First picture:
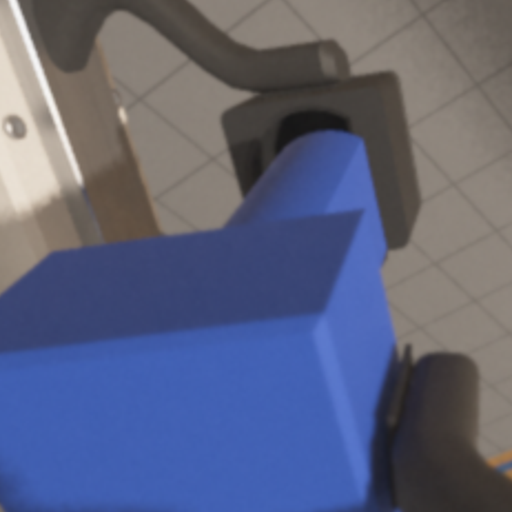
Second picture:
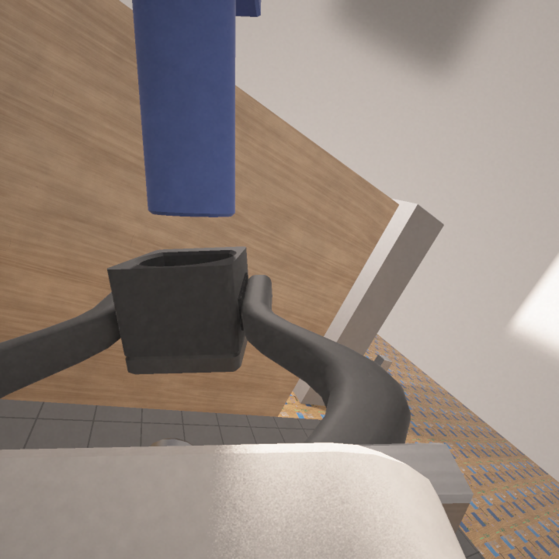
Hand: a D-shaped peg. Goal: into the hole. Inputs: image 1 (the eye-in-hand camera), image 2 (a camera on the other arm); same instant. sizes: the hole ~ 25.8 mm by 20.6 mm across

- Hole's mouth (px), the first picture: [317, 181]
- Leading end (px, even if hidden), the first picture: [337, 199]
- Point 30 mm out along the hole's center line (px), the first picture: [278, 227]
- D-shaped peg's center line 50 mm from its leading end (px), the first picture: [270, 334]
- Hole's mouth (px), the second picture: [187, 255]
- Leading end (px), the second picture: [193, 214]
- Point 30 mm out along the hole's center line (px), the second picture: [173, 141]
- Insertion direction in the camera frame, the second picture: [0.04, 0.96, 0.26]
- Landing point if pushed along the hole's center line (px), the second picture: [197, 252]
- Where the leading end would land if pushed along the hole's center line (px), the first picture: [348, 184]
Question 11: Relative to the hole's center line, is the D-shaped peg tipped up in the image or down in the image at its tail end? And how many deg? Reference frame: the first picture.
Down, 5°
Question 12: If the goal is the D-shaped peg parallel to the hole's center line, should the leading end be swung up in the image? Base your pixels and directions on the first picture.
No
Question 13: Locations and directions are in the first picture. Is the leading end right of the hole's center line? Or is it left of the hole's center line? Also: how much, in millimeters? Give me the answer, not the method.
Right, 5.8 mm
